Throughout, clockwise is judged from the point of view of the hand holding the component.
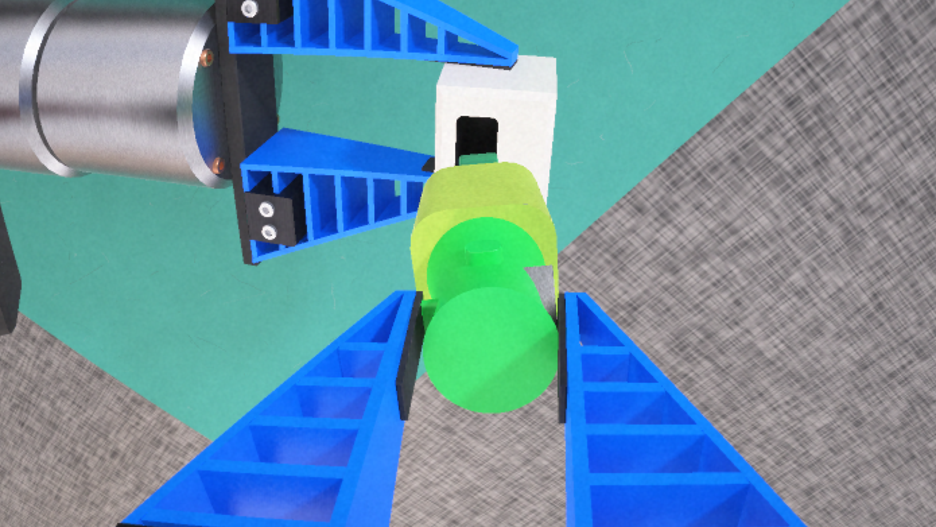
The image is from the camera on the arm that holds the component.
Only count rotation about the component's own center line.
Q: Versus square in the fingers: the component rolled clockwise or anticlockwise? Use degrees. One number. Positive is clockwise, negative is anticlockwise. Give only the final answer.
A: -3
